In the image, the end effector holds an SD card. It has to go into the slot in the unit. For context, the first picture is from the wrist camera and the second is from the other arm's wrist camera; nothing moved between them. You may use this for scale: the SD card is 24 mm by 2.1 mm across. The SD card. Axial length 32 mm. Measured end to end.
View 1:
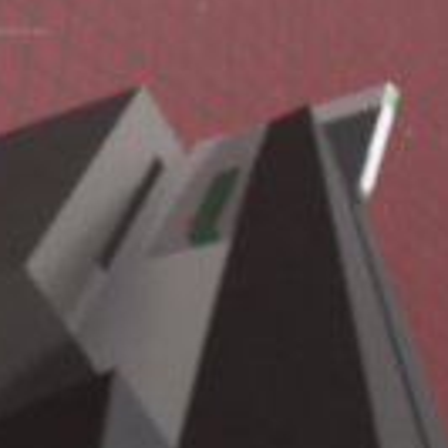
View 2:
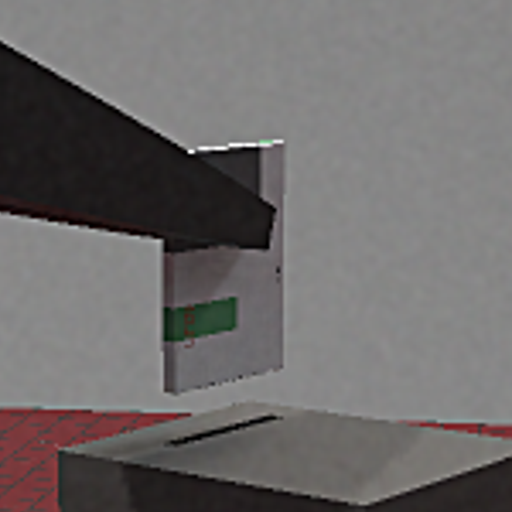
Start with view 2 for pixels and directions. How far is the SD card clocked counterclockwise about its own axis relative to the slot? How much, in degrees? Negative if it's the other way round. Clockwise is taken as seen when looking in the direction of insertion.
0.0
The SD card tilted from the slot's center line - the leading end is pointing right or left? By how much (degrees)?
0.0°
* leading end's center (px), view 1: (173,197)
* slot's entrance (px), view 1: (132,210)
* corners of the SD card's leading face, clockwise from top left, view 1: (196,142), (202,153), (148,260), (140,247)
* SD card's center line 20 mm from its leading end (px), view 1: (297,162)
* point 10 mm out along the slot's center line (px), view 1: (190,193)
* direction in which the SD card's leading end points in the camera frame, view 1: [-0.83, 0.32, 0.45]
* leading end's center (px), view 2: (224,380)
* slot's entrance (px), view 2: (224,430)
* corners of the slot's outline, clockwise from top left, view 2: (160,443), (270,414), (284,417), (175,446)
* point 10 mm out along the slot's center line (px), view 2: (224,359)
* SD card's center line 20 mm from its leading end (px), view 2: (224,236)
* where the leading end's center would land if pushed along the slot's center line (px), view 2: (225,429)
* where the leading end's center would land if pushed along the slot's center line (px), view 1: (133,209)
